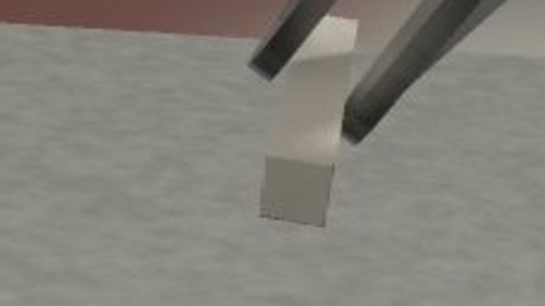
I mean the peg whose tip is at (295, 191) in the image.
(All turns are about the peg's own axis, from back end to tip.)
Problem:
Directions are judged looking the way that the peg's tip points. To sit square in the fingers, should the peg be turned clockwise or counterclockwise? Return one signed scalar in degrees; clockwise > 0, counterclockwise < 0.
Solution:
-27.8
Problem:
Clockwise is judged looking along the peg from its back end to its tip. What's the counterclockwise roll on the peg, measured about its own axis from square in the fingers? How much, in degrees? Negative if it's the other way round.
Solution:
-27.8
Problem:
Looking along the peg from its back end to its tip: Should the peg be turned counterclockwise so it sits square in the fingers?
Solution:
Yes
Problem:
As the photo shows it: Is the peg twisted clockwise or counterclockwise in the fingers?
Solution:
Counterclockwise
